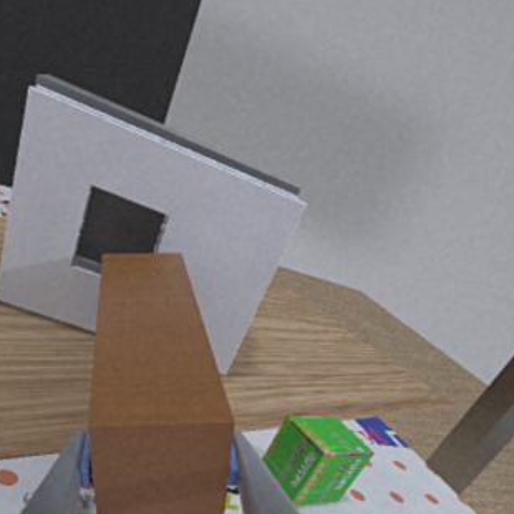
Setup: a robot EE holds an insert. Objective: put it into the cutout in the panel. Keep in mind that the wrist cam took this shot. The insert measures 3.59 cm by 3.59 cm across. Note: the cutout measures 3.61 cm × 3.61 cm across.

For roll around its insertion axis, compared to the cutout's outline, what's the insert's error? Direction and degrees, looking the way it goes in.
Counterclockwise 19°
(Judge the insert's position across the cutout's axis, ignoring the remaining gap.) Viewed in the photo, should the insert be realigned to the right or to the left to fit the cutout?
Left
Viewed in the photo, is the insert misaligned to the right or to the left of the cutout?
Right
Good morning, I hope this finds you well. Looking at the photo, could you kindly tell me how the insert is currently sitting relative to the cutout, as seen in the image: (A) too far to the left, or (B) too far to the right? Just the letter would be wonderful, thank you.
B
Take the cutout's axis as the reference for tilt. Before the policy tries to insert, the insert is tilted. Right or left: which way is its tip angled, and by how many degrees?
Left, 3 degrees
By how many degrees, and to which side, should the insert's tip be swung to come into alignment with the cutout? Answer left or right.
3 degrees, right
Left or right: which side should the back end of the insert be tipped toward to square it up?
Left
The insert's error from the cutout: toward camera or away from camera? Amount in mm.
Away from camera, 20.0 mm.
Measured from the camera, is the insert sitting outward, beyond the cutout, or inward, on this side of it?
Outward
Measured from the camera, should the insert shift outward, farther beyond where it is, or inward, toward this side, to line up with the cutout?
Inward
